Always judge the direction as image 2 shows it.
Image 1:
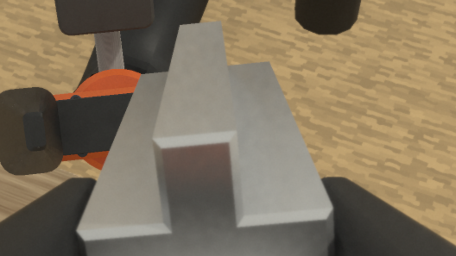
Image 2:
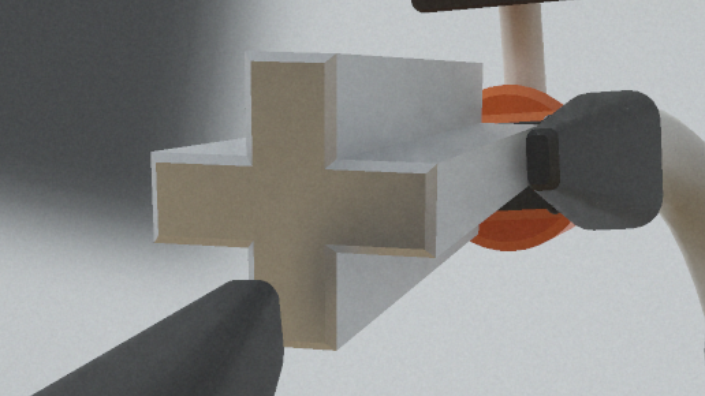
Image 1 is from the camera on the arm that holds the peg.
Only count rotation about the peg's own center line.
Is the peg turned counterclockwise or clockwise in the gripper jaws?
clockwise
